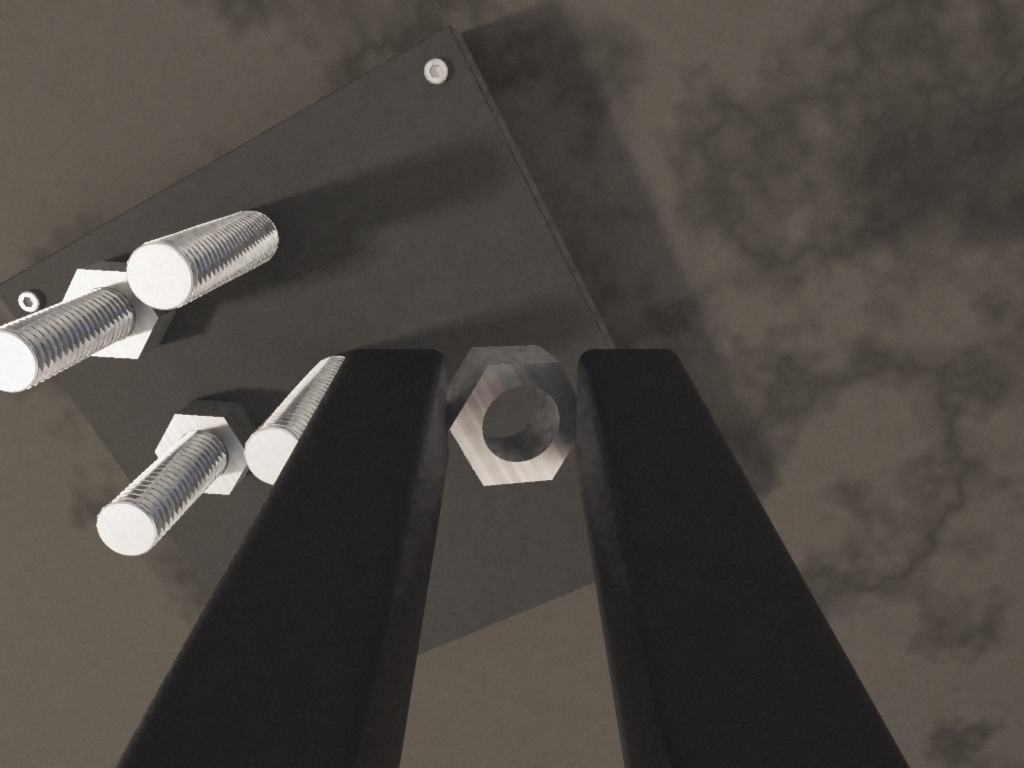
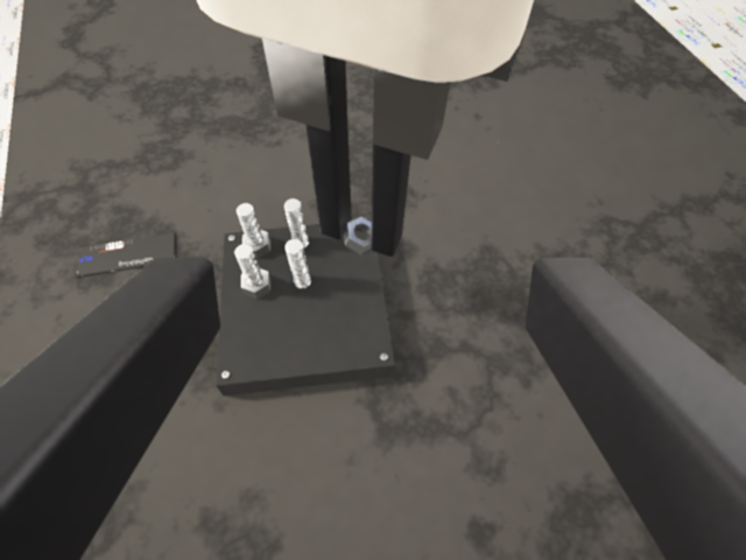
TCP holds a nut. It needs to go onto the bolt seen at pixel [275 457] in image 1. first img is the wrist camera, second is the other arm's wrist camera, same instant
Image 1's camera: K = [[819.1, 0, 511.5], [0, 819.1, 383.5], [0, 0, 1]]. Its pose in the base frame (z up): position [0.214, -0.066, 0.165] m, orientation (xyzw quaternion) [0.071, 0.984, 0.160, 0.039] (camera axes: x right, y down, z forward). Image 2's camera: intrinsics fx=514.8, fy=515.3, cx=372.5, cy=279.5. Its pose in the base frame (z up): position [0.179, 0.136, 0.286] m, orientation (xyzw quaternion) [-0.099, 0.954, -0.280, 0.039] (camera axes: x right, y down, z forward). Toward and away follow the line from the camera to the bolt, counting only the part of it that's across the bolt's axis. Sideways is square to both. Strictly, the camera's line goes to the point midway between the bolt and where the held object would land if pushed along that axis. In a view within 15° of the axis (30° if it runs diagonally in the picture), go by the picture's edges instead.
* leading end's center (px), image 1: (502, 402)
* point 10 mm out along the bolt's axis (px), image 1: (252, 486)
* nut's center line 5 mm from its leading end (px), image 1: (513, 415)
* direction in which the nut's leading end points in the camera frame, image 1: [-0.30, -0.30, 0.91]
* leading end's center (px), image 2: (358, 239)
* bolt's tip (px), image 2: (293, 245)
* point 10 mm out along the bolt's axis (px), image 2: (291, 234)
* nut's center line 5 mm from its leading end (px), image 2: (360, 234)
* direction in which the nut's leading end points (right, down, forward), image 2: [-0.31, 0.41, 0.86]
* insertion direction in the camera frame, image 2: [0.02, 0.54, 0.84]
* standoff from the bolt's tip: 6.9 mm
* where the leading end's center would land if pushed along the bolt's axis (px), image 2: (358, 246)
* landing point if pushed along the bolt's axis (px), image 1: (505, 386)

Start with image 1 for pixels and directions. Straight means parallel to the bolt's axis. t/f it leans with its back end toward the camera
true

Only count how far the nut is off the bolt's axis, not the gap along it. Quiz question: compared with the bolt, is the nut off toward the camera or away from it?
Toward it

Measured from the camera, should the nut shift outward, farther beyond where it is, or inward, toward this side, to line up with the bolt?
Outward

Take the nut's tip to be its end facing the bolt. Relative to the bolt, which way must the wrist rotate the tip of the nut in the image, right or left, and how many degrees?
Right, 18 degrees

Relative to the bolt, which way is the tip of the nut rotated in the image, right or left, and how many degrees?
Left, 18 degrees

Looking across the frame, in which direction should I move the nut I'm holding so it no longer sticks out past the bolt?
To the left.

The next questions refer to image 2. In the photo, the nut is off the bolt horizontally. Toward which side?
The right side

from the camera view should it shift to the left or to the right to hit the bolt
to the left
